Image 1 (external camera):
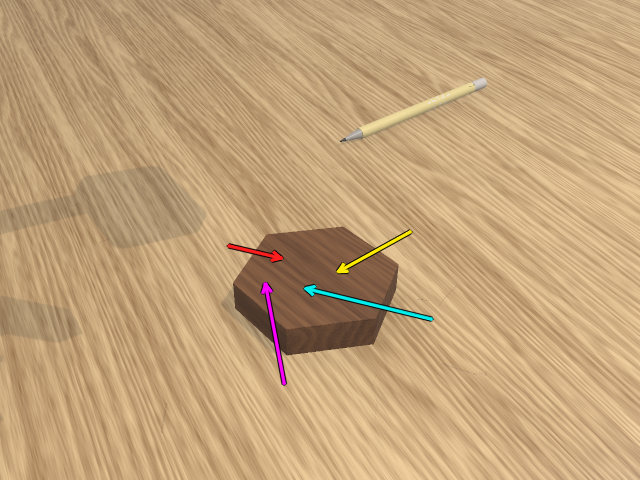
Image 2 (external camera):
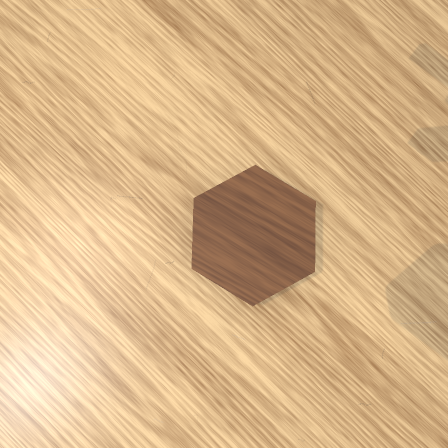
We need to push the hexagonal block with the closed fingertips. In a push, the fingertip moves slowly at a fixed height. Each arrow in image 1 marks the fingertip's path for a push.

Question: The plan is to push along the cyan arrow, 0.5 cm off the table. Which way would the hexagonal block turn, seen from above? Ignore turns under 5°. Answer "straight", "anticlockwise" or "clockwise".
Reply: straight
